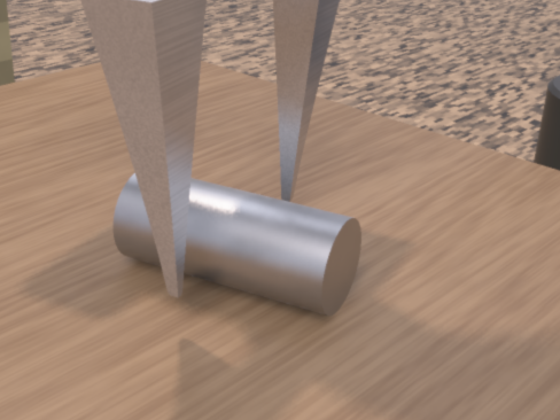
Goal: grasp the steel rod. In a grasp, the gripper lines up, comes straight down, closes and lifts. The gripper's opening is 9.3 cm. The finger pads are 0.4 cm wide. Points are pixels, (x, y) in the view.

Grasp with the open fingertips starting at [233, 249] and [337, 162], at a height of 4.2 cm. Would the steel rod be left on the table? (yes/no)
yes
